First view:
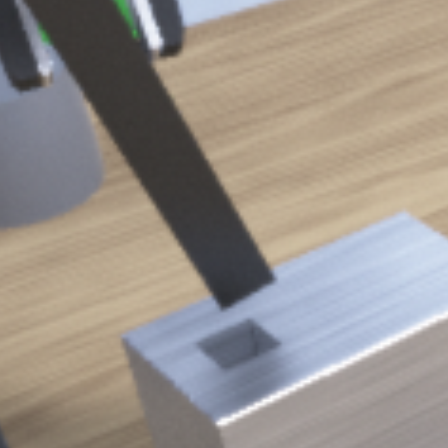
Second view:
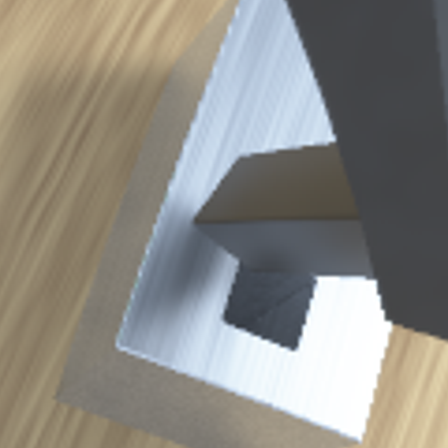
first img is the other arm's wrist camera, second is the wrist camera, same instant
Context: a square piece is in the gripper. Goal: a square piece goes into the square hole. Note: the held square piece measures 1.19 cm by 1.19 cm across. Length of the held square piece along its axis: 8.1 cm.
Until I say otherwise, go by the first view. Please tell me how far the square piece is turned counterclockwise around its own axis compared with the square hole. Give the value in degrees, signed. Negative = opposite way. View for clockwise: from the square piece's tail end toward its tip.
-12
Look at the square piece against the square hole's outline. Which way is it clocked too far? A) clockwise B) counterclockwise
A
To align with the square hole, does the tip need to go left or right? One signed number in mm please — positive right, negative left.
-3.2
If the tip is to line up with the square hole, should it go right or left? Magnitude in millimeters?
left, 3.2 mm
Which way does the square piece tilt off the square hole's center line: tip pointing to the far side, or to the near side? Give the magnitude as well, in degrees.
far side, 13°
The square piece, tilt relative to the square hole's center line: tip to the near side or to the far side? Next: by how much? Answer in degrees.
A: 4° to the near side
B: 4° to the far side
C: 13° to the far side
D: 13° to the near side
C
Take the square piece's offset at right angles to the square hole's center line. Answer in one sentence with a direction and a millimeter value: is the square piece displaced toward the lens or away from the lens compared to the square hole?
It is displaced 11.4 mm away from the lens.
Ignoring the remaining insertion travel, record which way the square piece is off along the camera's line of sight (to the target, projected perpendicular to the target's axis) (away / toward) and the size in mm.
Away, 11.4 mm
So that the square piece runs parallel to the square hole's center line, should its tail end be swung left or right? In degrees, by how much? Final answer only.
right, 13°
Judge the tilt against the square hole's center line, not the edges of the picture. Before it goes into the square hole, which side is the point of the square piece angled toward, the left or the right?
It's angled toward the right.
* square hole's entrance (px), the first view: (238, 344)
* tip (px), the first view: (239, 278)
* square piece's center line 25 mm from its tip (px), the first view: (183, 186)
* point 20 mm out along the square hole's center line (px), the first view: (215, 252)
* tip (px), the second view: (246, 213)
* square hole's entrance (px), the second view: (270, 299)
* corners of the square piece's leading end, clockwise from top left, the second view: (239, 153), (301, 205), (253, 273), (189, 222)
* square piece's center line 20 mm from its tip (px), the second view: (311, 211)
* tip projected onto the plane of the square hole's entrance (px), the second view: (226, 230)
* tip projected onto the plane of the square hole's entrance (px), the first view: (247, 309)
